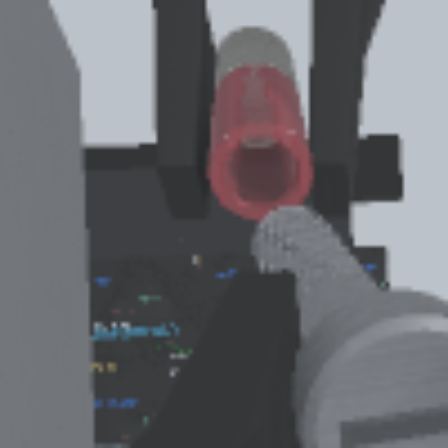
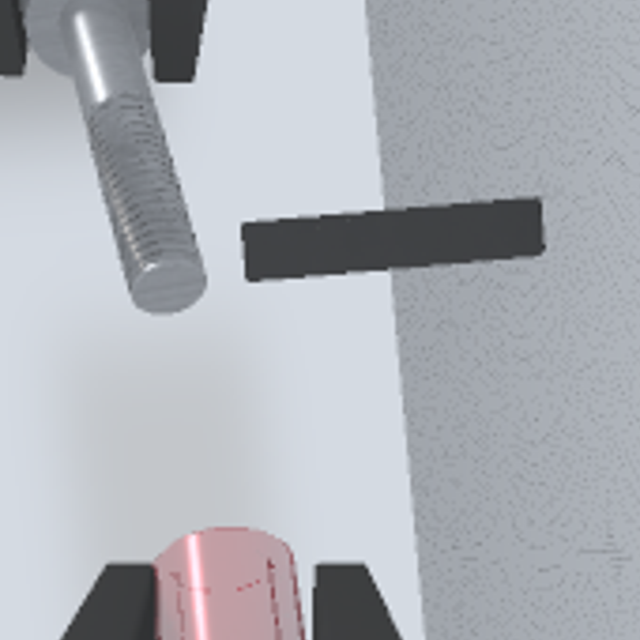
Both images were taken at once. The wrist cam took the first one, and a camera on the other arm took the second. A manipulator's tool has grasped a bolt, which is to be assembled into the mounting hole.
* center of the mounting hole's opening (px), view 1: (261, 173)
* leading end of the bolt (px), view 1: (291, 242)
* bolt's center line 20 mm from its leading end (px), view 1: (335, 307)
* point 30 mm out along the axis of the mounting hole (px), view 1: (268, 271)
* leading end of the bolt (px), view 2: (169, 290)
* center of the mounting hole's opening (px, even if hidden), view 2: (223, 563)
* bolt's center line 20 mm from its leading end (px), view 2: (127, 141)
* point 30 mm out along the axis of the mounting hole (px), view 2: (195, 308)
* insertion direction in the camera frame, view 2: [0.11, 0.87, -0.48]
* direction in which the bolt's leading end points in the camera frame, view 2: [0.25, 0.89, -0.39]
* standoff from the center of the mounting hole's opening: 29.9 mm
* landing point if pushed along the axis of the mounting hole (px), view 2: (194, 548)
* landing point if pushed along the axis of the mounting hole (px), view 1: (280, 149)

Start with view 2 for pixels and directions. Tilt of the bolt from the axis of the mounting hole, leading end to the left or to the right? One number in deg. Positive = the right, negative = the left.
+8

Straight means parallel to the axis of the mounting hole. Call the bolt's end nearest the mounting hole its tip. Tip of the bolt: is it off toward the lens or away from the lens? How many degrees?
Away from the lens, 5°

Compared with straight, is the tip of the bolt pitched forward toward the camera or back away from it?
The tip is pitched back away from the camera.

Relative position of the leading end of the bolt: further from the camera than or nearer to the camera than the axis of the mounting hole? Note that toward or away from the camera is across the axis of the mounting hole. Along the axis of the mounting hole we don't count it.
nearer

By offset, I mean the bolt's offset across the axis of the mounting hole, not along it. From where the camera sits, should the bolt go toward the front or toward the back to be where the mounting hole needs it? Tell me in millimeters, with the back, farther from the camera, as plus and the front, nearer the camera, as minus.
+2.9 mm

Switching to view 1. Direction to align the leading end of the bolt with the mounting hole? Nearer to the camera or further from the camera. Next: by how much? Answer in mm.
2.8 mm further
